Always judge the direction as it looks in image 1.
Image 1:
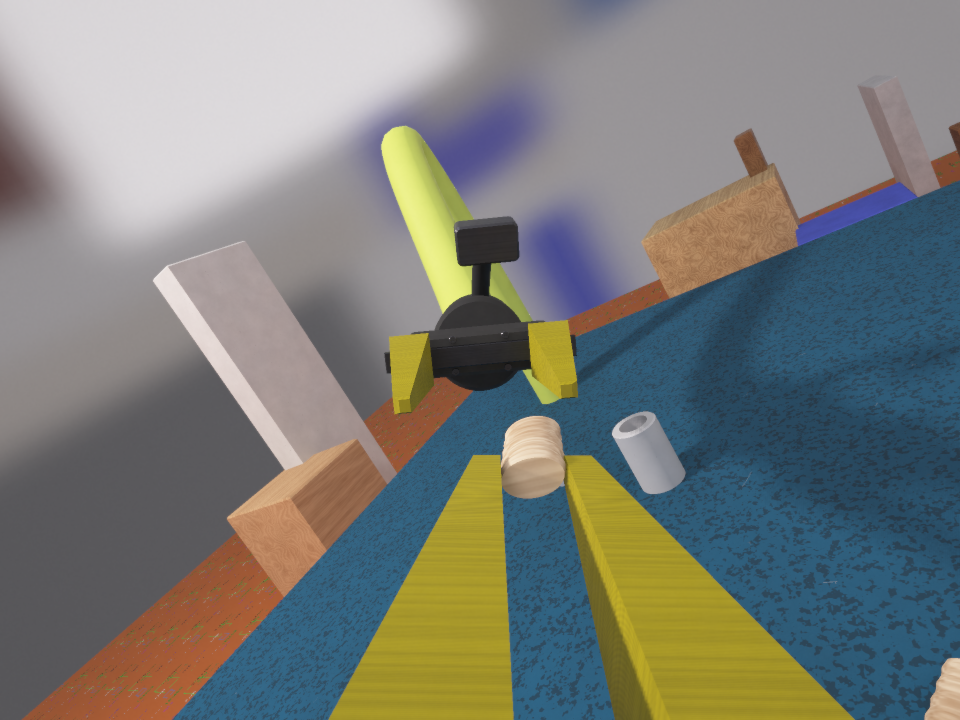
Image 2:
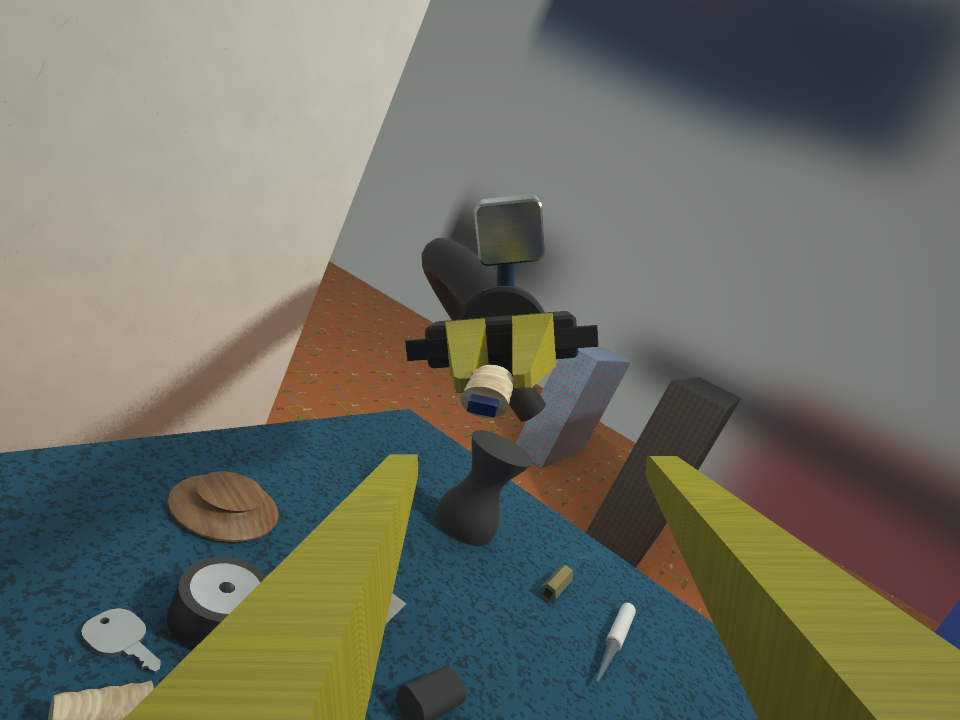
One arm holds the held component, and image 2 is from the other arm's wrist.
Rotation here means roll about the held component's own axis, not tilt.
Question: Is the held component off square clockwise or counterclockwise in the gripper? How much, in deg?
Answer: 15° counterclockwise
